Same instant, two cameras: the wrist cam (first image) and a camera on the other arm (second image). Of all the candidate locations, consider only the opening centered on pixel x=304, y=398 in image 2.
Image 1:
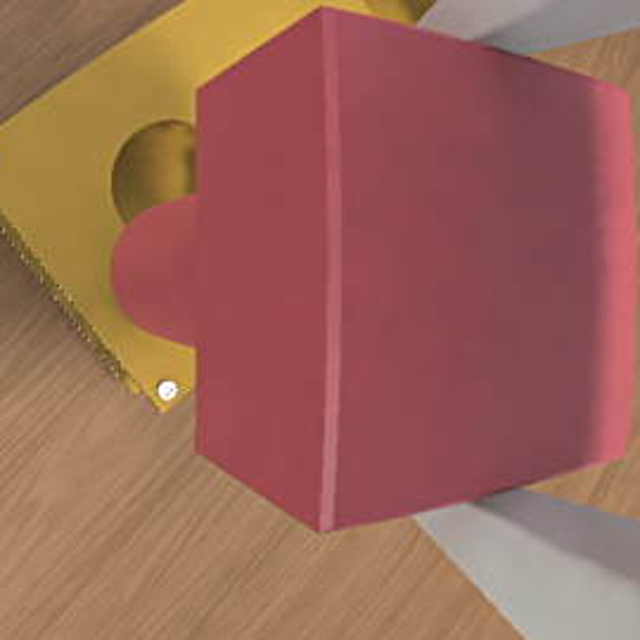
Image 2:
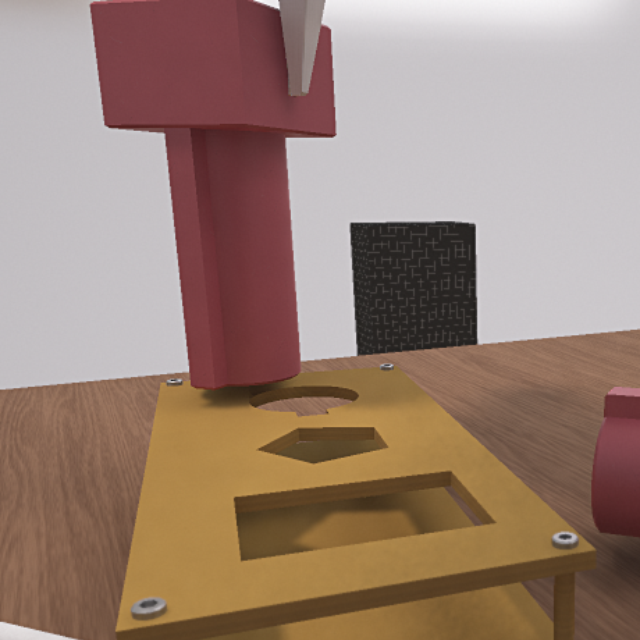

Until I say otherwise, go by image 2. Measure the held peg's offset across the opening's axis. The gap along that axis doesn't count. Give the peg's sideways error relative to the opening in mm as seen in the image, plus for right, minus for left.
-20 mm
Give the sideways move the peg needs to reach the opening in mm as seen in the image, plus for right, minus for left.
+20 mm
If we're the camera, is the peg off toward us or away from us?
away from us
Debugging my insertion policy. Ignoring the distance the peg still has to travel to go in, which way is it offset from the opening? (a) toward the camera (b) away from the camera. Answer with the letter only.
b
